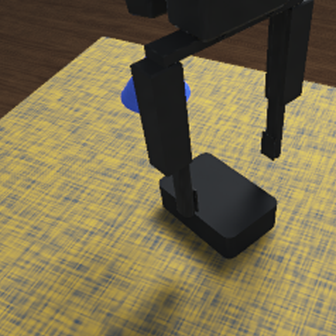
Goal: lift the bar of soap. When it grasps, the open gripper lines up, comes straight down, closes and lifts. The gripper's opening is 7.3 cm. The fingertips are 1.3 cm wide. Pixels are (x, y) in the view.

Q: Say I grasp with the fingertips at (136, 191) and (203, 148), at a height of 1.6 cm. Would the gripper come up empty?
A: Yes.
